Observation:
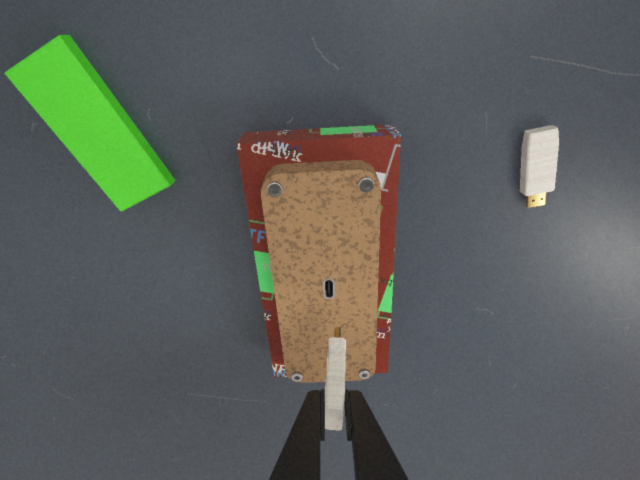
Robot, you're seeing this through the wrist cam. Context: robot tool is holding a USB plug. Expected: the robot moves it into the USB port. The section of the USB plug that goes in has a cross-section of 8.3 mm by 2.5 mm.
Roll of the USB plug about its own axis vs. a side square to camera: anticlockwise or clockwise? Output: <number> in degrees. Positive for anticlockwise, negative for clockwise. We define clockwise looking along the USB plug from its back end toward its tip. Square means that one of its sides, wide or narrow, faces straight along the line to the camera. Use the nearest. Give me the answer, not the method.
1
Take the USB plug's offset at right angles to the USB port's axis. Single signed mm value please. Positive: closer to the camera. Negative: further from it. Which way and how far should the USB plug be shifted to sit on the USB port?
6
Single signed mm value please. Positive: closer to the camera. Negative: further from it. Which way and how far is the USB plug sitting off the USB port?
-6
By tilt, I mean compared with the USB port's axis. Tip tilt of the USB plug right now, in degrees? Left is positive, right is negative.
-5°
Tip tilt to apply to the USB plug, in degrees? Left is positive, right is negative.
+5°
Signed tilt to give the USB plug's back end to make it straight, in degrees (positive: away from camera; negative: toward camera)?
-4°
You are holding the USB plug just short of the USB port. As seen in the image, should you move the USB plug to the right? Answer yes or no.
No
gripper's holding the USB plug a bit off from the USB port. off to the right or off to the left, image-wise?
to the right
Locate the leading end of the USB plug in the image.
(337, 334)
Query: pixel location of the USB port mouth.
(329, 288)
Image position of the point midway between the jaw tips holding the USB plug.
(334, 395)
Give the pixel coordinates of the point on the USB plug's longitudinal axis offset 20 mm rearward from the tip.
(335, 379)
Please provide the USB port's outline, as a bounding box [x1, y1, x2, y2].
[324, 280, 333, 297]
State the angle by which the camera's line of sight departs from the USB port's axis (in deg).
37
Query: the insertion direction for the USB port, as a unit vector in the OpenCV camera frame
[-0.01, -0.49, 0.87]
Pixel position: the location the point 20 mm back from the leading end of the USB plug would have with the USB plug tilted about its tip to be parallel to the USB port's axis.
(340, 376)
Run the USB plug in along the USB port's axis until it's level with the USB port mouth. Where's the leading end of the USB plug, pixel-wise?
(335, 299)
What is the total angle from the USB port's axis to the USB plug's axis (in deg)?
6
